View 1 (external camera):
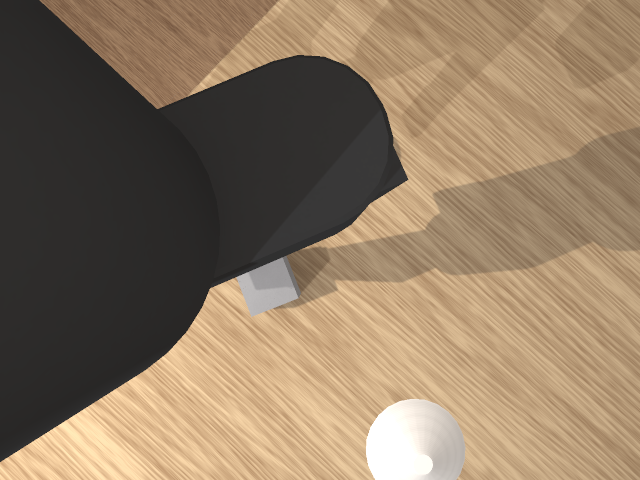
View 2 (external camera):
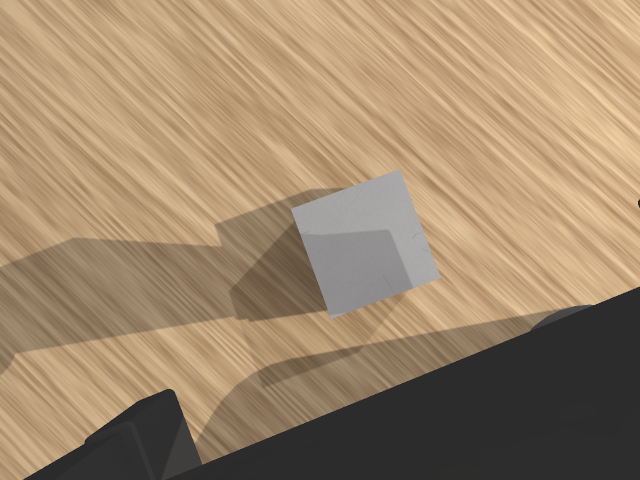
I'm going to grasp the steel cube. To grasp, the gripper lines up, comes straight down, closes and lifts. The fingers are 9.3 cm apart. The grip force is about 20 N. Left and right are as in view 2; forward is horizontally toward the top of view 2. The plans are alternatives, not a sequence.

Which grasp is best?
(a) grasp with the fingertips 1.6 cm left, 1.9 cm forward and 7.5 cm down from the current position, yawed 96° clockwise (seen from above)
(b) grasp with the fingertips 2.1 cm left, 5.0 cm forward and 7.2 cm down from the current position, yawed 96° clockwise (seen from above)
(a)

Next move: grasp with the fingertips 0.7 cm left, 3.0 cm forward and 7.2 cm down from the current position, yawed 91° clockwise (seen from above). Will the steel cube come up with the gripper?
Yes.

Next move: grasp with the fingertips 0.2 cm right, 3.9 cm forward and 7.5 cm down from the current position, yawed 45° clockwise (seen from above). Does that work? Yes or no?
No
